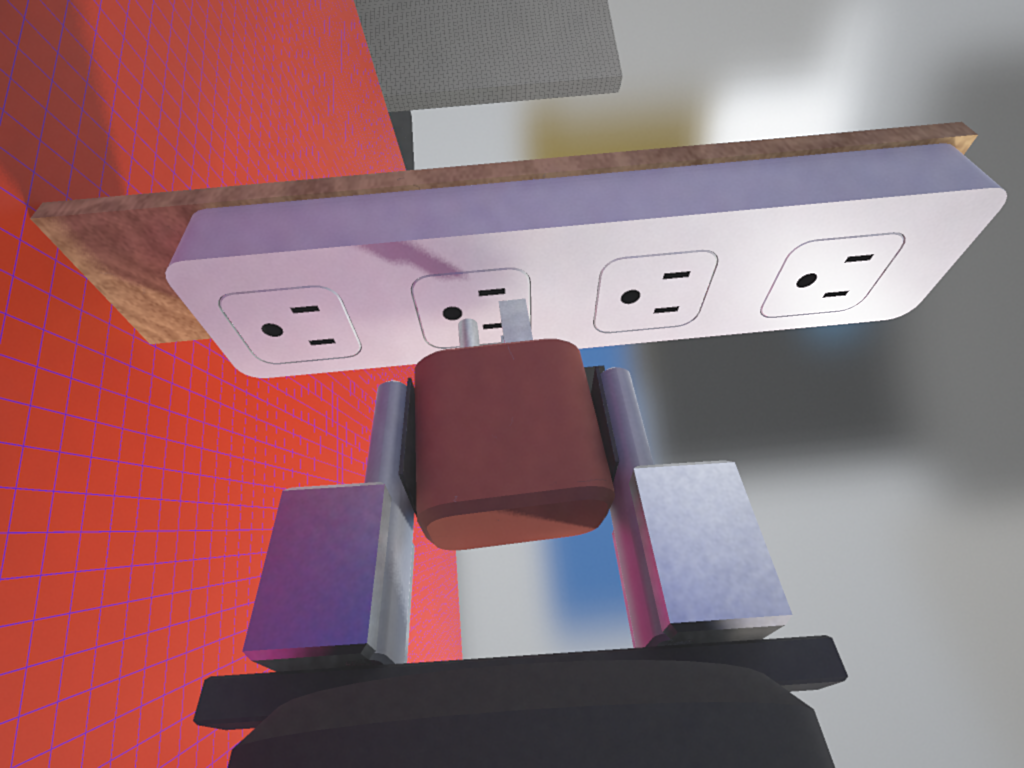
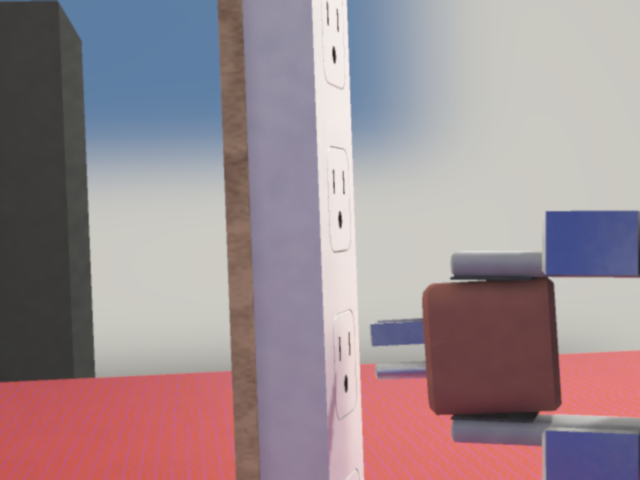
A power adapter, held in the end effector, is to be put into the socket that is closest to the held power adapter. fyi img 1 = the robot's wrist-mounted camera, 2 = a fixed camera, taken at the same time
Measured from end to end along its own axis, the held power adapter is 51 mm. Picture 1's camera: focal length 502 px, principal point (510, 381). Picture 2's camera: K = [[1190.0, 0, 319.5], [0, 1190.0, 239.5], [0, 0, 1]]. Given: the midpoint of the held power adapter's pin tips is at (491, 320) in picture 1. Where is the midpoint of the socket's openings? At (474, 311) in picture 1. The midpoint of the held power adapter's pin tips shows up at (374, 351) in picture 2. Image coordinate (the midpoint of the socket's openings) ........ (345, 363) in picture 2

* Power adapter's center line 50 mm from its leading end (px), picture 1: (517, 521)
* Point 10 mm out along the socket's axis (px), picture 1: (476, 339)
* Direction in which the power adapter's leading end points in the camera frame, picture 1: [-0.12, -0.83, 0.55]
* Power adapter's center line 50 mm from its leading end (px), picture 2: (553, 342)
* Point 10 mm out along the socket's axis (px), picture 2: (379, 363)
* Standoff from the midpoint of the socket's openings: 10.2 mm
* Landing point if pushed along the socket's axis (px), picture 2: (339, 351)
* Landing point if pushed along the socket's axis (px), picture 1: (489, 291)

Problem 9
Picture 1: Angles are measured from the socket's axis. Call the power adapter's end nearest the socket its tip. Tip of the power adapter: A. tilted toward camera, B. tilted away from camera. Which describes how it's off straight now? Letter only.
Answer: A

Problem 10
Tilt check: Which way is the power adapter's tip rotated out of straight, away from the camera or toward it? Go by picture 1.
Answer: The tip is rotated 2.6° toward the camera.

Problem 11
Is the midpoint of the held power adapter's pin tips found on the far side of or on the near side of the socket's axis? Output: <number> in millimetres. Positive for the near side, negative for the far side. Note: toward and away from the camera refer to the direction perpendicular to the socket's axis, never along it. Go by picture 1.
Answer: +6.8

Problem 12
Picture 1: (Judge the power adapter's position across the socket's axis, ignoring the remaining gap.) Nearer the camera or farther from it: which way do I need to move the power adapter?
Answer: Farther from it.

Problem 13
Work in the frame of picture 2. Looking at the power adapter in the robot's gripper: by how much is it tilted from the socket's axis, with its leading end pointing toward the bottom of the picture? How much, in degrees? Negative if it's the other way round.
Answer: +2.1

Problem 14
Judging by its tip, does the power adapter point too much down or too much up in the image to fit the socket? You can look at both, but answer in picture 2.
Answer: down

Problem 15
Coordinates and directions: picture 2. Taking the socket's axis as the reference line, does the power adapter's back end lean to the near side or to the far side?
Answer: Far side

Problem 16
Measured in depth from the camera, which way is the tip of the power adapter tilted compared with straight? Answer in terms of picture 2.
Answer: Toward the camera
